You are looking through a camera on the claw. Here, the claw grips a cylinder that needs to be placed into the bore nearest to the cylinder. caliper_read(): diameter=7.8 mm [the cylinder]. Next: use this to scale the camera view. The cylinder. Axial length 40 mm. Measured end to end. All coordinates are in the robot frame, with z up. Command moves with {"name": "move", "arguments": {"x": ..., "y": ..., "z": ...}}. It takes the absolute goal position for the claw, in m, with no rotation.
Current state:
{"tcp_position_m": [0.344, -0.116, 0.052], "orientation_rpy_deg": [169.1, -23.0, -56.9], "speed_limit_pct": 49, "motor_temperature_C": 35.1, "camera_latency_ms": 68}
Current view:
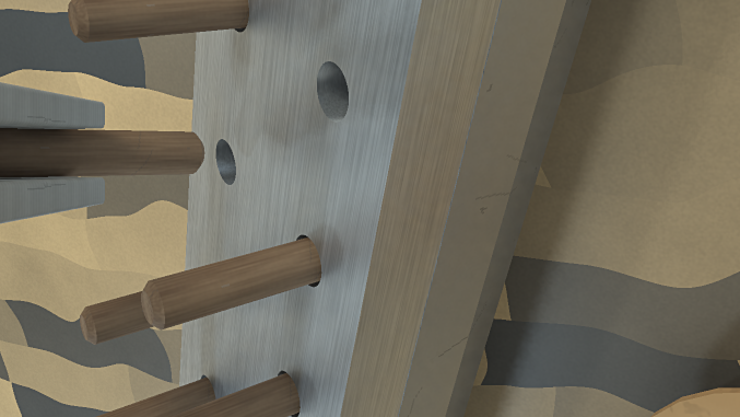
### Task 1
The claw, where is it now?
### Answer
[0.344, -0.116, 0.052]
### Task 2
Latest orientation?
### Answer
[169.1, -23.0, -56.9]
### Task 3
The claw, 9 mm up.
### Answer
{"name": "move", "arguments": {"x": 0.344, "y": -0.116, "z": 0.061}}
